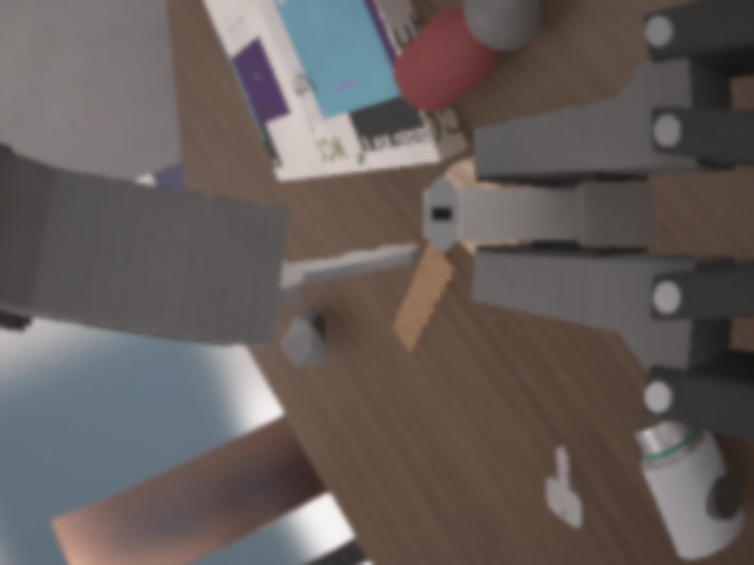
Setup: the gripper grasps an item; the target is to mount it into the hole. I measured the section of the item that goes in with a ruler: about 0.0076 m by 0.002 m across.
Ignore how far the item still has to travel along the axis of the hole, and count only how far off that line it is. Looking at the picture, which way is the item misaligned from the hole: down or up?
Down
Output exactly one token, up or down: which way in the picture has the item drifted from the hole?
down
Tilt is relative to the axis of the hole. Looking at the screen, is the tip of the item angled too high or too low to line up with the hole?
Too high
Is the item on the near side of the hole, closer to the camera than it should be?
No
